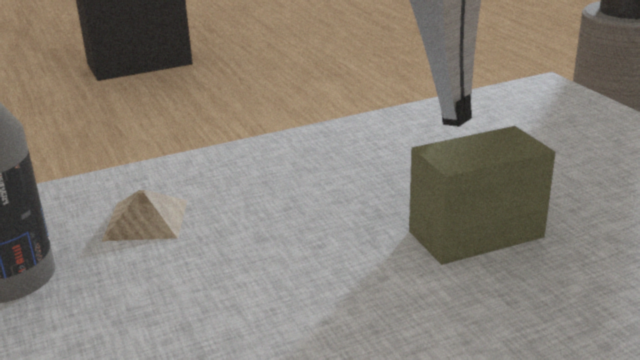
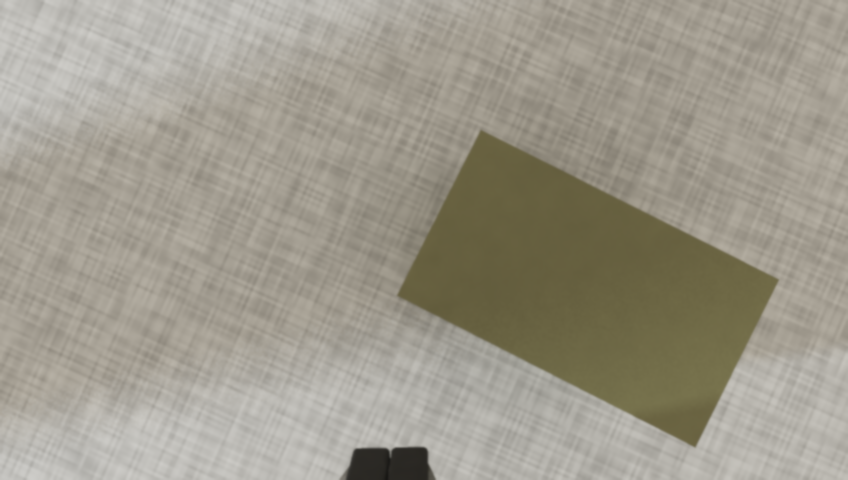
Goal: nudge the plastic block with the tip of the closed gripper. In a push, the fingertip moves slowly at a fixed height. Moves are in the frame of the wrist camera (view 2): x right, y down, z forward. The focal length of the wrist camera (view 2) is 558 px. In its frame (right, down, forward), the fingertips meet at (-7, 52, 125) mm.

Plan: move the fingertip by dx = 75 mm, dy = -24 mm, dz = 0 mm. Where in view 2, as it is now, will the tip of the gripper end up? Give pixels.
(726, 365)

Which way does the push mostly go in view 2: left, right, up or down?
right

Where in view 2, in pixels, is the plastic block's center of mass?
(556, 280)

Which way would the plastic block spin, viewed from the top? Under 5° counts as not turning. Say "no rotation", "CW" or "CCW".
CCW

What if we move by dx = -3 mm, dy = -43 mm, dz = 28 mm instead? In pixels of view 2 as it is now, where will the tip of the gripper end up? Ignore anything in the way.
(386, 272)

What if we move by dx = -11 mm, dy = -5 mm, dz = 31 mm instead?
(359, 408)

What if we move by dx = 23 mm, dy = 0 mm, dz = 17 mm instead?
(484, 445)
